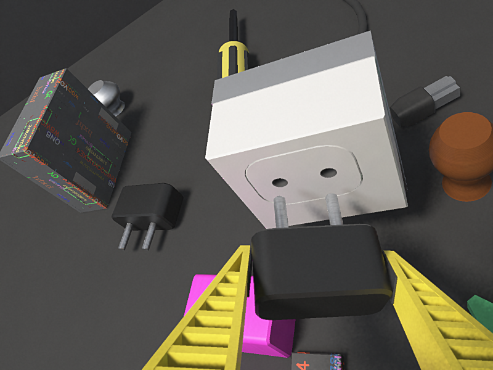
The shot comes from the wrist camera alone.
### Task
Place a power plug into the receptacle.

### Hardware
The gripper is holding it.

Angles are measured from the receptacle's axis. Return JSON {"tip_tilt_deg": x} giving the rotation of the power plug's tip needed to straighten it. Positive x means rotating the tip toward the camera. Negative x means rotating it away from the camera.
{"tip_tilt_deg": 2}

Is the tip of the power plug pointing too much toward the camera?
No

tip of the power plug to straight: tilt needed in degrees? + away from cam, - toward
-2°

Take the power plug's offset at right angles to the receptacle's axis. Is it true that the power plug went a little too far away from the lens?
Yes

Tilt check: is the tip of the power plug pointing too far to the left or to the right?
left

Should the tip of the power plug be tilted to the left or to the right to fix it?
The tip should be tilted to the right.

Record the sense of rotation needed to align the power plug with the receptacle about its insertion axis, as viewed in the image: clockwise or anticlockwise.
anticlockwise

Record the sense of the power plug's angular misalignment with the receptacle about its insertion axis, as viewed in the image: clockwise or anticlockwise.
clockwise
